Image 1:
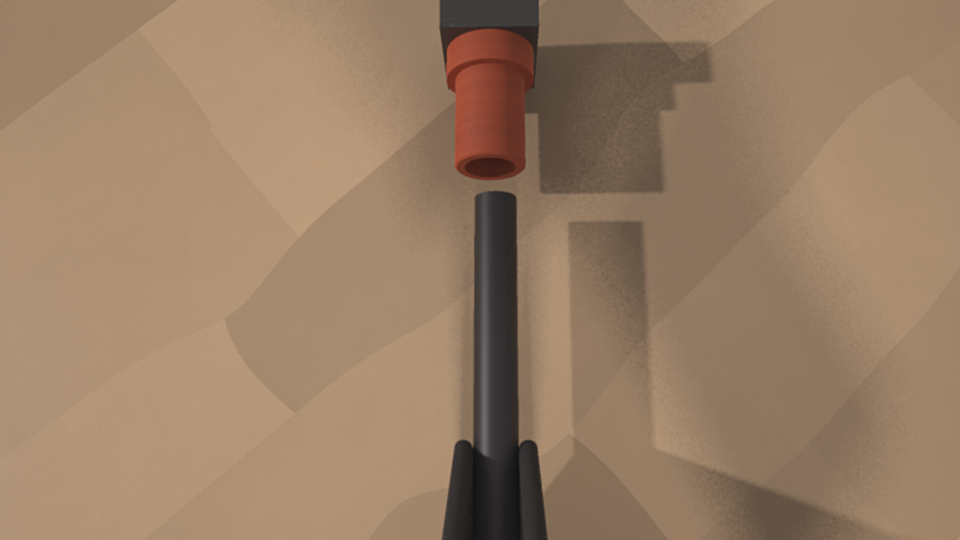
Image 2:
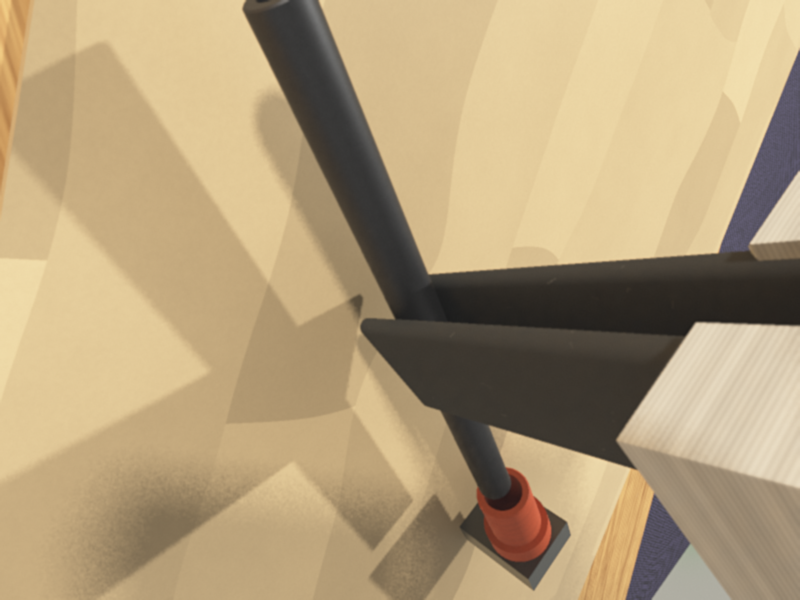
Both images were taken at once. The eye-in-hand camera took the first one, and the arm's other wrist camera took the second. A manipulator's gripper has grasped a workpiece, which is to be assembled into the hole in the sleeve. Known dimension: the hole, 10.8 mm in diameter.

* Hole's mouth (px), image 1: (490,167)
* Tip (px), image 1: (495,198)
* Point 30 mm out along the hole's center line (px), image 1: (490,307)
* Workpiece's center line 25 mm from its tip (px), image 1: (495,316)
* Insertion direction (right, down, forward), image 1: [0.00, -0.96, 0.27]
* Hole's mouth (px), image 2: (502,491)
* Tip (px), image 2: (494,483)
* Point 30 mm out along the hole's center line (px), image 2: (479,437)
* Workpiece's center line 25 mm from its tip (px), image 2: (473,436)
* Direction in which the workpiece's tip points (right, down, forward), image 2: [0.31, 0.66, 0.69]
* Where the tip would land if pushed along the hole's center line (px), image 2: (499,494)
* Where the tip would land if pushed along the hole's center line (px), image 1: (495,168)
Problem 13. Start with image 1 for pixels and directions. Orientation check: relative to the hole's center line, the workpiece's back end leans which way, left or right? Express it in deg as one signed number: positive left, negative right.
0.1
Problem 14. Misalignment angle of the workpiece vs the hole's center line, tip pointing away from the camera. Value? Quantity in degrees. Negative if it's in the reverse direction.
-0.2
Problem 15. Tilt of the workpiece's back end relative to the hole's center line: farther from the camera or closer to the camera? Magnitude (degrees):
0.2° farther
